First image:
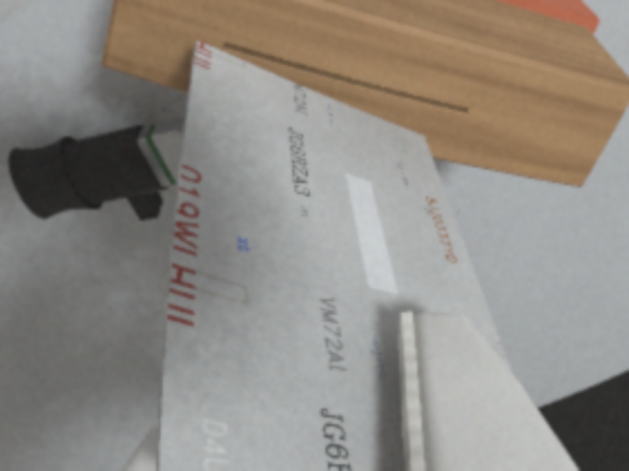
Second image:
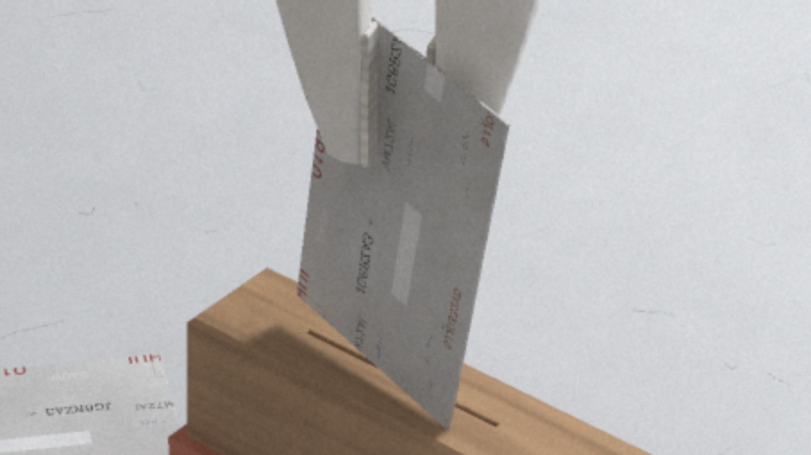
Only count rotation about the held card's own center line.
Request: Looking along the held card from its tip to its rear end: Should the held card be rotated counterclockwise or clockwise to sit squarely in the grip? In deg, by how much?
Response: 31° clockwise
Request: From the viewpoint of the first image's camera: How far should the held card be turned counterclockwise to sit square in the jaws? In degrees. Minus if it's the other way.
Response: 31
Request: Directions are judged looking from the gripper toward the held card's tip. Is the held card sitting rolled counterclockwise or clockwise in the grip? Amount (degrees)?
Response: 31° clockwise
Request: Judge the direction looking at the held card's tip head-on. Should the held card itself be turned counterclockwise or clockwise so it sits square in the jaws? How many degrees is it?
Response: 31° clockwise
